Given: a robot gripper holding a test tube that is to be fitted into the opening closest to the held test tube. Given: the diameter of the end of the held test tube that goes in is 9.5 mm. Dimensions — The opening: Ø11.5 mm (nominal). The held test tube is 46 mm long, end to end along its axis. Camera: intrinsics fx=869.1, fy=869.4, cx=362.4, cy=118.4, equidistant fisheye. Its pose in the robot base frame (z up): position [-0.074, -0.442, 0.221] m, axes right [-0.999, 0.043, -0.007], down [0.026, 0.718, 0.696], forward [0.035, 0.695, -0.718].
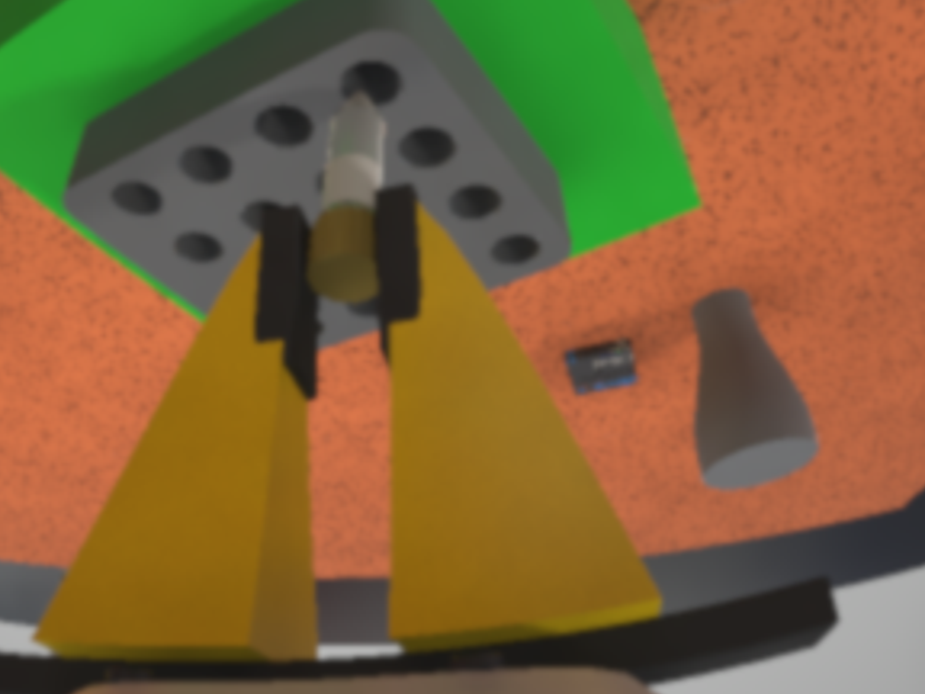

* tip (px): (359, 96)
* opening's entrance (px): (371, 85)
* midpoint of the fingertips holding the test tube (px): (345, 219)
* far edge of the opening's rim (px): (370, 107)
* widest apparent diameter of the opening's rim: 61 px
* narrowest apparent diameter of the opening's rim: 45 px
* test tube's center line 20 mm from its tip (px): (354, 166)
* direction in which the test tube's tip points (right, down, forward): [0.04, -0.62, 0.79]
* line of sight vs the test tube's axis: 36.7°
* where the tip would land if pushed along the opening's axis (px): (359, 95)
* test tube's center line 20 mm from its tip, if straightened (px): (358, 175)
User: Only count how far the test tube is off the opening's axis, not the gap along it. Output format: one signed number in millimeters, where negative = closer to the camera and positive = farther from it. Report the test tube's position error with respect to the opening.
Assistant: 2.7
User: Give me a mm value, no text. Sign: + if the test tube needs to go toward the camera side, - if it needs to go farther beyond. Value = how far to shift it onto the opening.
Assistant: 2.7
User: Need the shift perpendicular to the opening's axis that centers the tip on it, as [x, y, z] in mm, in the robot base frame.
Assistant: [-2.2, -2.6, 0.0]
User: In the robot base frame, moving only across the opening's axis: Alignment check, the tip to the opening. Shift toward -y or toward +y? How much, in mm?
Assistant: 2.6 mm -y
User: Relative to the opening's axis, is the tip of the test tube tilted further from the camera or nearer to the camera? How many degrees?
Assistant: 6.0° further
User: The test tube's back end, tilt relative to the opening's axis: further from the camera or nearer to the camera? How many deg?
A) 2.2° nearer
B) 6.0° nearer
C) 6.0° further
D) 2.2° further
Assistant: B
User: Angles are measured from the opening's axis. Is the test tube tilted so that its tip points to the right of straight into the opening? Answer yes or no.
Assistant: yes
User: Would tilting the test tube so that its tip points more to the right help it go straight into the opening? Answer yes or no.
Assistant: no
